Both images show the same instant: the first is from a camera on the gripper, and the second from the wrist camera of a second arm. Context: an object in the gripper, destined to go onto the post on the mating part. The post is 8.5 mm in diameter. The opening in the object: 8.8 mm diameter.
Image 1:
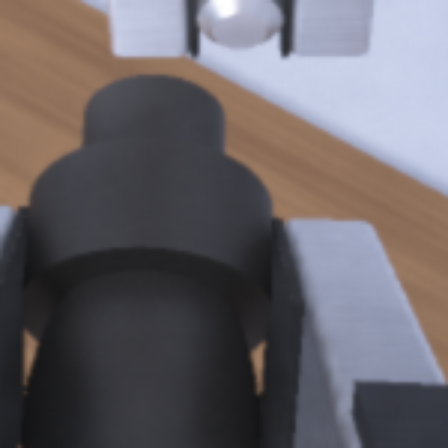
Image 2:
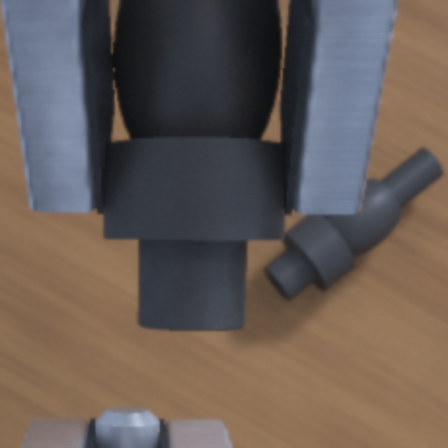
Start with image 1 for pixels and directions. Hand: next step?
Shift the object 8.2 mm to the right. Then push it straight on.
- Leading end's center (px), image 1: (154, 117)
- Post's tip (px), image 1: (239, 31)
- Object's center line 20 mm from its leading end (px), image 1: (146, 292)
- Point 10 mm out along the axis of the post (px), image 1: (238, 110)
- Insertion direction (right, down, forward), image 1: [0.04, -0.85, 0.52]
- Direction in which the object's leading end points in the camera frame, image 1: [0.04, -0.85, 0.52]
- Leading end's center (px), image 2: (191, 326)
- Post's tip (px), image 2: (127, 410)
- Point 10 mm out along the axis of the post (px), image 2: (128, 333)
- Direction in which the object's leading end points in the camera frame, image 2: [-0.01, 0.98, 0.21]
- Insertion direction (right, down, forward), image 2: [-0.01, 0.98, 0.22]
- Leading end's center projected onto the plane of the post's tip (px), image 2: (189, 410)
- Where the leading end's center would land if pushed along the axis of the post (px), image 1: (158, 31)
